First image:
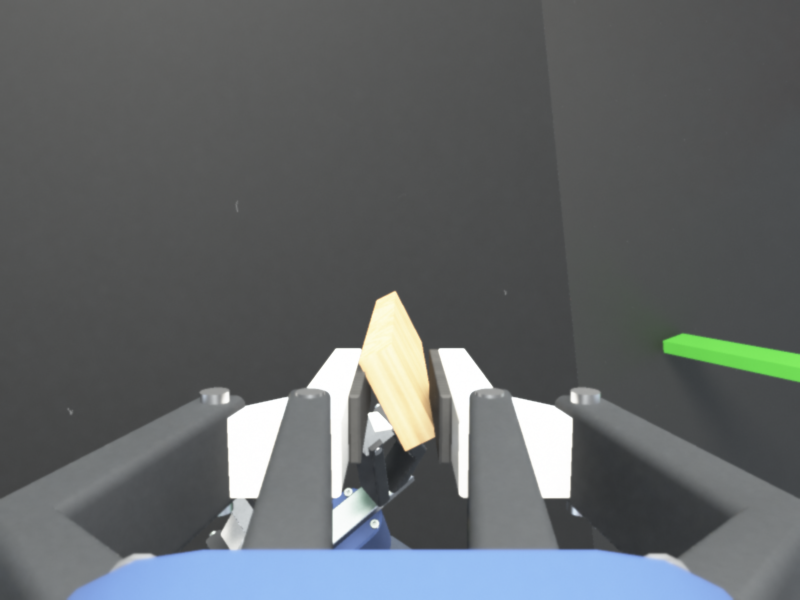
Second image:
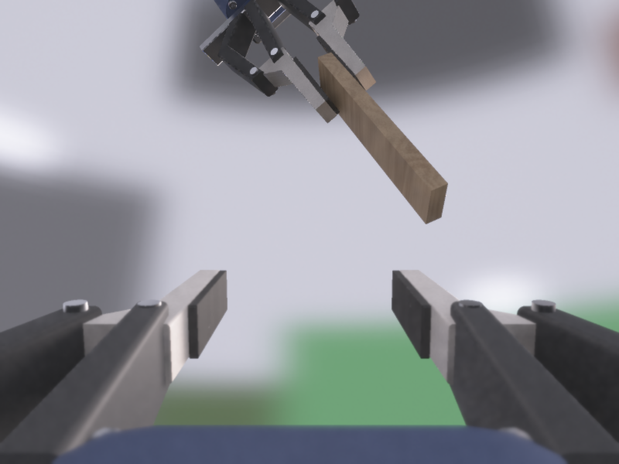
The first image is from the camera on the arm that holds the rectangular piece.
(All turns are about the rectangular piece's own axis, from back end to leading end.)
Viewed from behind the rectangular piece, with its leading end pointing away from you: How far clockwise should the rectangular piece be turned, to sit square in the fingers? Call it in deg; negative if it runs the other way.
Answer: 27
